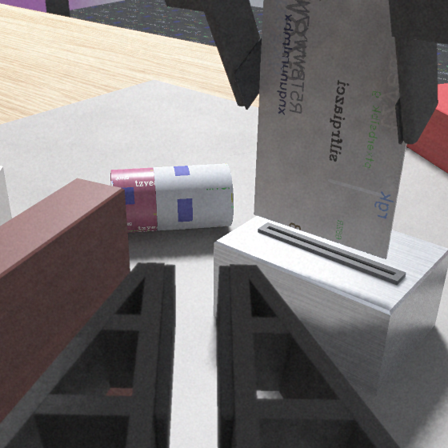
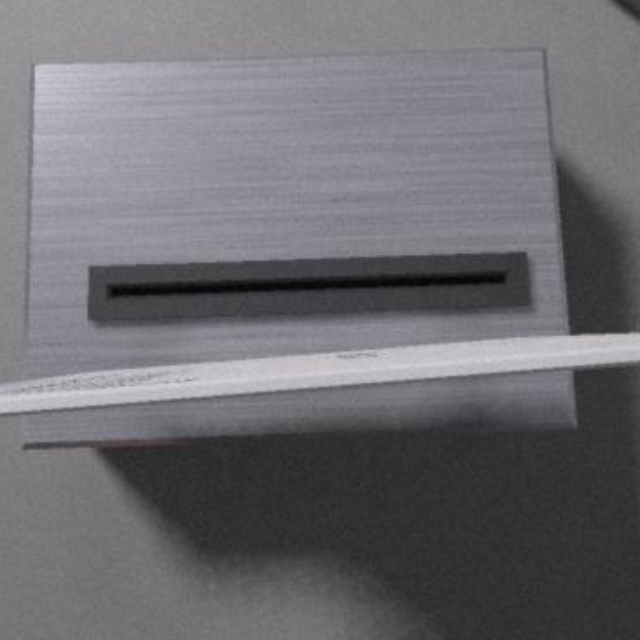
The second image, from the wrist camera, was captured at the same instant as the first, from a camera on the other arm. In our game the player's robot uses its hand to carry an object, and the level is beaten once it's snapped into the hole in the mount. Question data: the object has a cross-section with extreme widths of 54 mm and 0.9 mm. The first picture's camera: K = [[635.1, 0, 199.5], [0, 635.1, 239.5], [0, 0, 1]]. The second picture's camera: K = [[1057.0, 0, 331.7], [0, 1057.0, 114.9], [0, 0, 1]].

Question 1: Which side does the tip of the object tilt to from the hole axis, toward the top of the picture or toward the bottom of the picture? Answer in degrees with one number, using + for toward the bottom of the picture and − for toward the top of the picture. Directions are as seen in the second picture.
0

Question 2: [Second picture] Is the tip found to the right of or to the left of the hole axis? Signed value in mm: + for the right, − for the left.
0

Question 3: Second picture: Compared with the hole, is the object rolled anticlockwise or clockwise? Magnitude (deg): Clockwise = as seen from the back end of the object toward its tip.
anticlockwise, 3°

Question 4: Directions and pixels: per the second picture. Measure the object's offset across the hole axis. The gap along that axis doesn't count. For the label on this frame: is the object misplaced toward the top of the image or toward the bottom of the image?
Bottom

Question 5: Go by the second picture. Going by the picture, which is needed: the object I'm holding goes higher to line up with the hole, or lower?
higher
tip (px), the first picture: (316, 235)
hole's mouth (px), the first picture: (327, 249)
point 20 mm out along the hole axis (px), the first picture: (332, 202)
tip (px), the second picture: (310, 358)
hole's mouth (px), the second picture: (309, 285)
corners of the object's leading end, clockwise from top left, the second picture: (105, 370), (511, 338), (512, 345), (105, 378)
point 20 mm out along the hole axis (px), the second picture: (310, 275)
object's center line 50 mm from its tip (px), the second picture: (317, 365)
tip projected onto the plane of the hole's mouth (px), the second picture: (310, 357)
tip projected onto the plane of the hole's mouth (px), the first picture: (314, 259)
